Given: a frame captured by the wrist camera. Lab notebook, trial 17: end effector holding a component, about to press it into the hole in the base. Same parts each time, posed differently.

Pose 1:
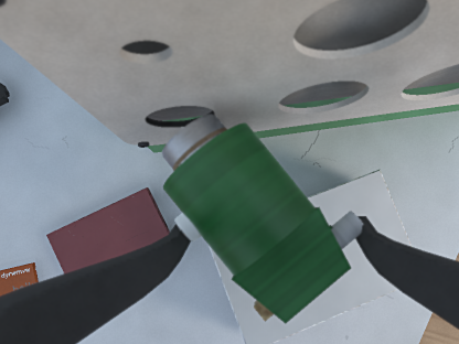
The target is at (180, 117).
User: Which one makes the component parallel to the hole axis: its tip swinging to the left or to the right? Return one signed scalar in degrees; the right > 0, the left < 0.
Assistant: +30
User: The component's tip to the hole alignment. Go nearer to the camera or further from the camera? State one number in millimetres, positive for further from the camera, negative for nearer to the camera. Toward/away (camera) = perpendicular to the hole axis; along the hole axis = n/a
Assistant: -1

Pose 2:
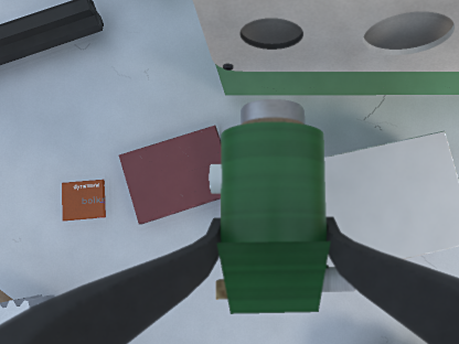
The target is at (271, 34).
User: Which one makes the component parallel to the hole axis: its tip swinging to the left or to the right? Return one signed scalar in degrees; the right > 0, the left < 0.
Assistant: 0
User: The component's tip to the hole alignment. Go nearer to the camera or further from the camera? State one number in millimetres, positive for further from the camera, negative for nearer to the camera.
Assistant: 0

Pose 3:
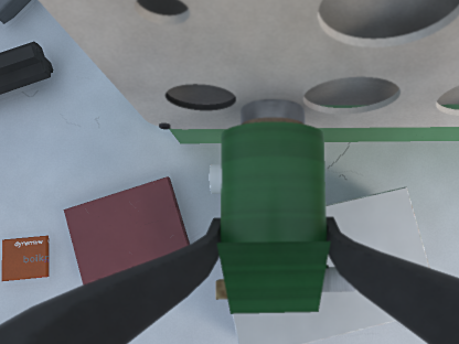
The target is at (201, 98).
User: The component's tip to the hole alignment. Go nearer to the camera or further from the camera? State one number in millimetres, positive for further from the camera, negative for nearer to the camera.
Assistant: -7

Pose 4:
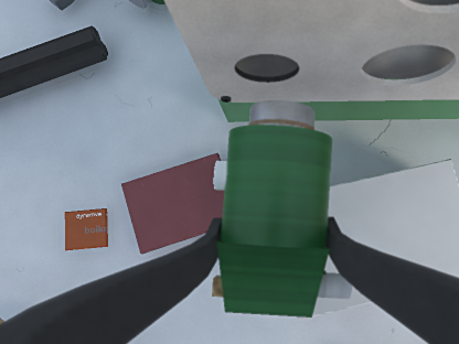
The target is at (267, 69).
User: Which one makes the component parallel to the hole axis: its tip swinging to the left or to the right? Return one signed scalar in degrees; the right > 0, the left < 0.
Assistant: -5
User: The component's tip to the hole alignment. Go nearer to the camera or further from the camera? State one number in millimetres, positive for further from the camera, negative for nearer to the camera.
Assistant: 0
